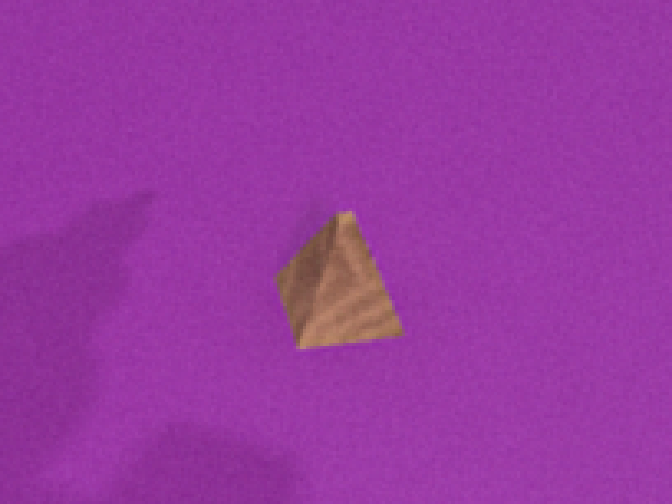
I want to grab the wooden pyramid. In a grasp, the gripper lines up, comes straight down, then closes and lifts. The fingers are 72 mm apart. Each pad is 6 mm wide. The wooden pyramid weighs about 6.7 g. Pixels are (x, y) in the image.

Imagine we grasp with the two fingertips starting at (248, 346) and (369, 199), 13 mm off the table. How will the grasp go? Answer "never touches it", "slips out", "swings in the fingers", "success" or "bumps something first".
slips out
